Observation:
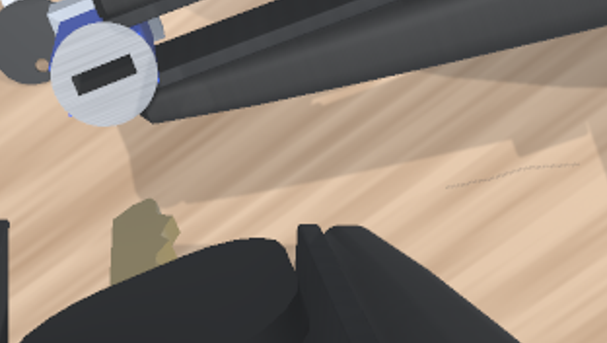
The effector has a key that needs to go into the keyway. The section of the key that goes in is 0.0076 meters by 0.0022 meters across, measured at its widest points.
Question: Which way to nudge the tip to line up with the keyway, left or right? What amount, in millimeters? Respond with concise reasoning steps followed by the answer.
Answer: Tip at (144, 209), keyway at (104, 74)
Gap along the axis ≈ 8.7 mm
Pushed straight in, it lands at (143, 186)
Its miss has a component of 37.2 px right
Scale that way ≈ 7.8 px/mm
Offset = 37.2 / 7.8 = 4.8 mm
So: left, 4.8 mm
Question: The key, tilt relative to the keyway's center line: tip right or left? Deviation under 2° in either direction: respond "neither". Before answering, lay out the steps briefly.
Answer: Tip at (144, 209)
30 mm back along its center line: (148, 289)
If it were straight, that would be at (151, 312)
The difference has a component of 2.3 px left
At about 10.13 px/mm, that's 2.3 / 10.13 = 0.2 mm
Its rear end leans asin(0.2 / 30) = 0° that way
So: neither
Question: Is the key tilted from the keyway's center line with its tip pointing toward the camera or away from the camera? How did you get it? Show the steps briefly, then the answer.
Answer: If it were straight, the key would be seen about 20° from end-on
It's seen about 15° from end-on
Its rear end leans 20 - 15 = 5° toward the camera, so its tip points away from the camera
So: away
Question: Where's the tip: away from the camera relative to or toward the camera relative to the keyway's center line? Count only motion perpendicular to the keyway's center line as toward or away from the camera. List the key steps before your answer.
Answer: Tip at (144, 209), keyway at (104, 74)
Gap along the axis ≈ 8.7 mm
Pushed straight in, it lands at (143, 186)
Its miss has a component of 112.4 px away from the camera
Scale that way ≈ 7.52 px/mm
Offset = 112.4 / 7.52 = 14.9 mm
So: away
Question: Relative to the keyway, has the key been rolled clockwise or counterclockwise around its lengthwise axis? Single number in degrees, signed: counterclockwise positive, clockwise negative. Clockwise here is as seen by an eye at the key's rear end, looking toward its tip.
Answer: 1
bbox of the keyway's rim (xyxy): [70, 53, 137, 96]
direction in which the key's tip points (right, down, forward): [-0.02, -0.17, 0.99]
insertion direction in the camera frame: [-0.03, -0.24, 0.97]
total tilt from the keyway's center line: 5°
